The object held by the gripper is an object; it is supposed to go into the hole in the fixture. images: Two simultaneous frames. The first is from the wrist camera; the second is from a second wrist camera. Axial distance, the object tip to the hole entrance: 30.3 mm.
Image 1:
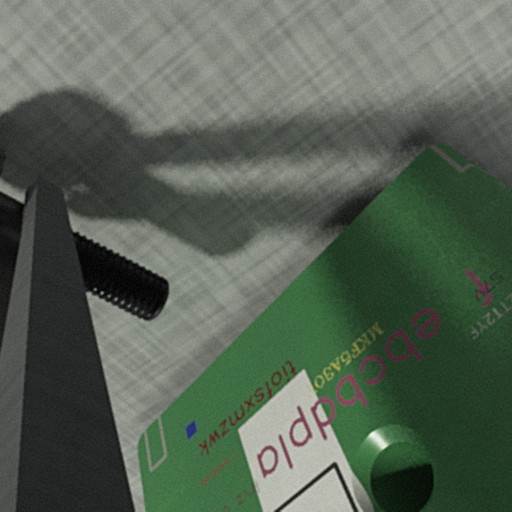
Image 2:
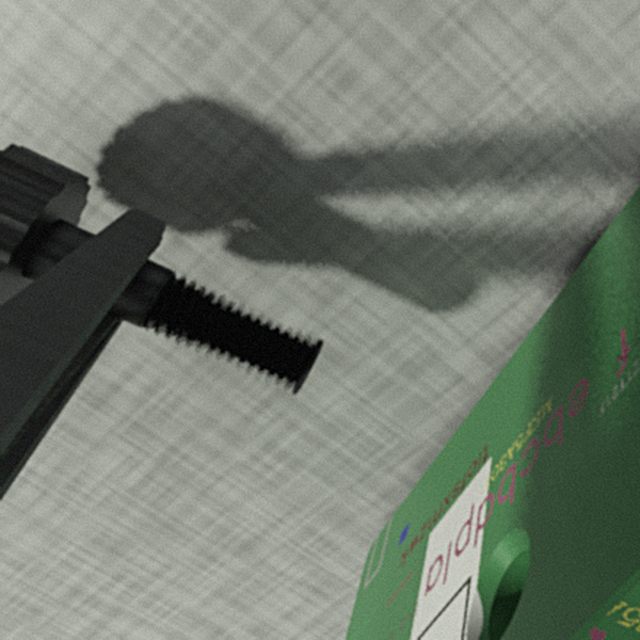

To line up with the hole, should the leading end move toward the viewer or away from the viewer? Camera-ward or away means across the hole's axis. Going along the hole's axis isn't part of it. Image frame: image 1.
Toward

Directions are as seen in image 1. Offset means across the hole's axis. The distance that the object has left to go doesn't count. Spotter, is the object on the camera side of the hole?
No

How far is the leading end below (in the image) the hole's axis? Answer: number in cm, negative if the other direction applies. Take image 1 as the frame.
-0.83

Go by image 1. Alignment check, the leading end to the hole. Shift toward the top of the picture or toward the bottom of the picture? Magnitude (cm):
Down, 0.83 cm

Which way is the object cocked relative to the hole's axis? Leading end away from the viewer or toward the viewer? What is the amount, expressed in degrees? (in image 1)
0 degrees

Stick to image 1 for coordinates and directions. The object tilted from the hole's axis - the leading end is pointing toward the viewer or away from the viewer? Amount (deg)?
0 degrees

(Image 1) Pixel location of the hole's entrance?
(391, 473)

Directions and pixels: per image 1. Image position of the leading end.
(155, 300)

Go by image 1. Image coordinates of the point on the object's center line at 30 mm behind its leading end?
(30, 235)

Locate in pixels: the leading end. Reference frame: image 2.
(310, 367)

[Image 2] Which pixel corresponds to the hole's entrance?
(497, 591)

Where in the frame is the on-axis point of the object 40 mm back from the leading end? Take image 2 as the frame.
(58, 254)

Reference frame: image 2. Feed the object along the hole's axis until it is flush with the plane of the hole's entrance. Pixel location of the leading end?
(475, 443)

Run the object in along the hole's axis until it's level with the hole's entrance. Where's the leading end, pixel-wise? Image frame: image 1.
(267, 358)
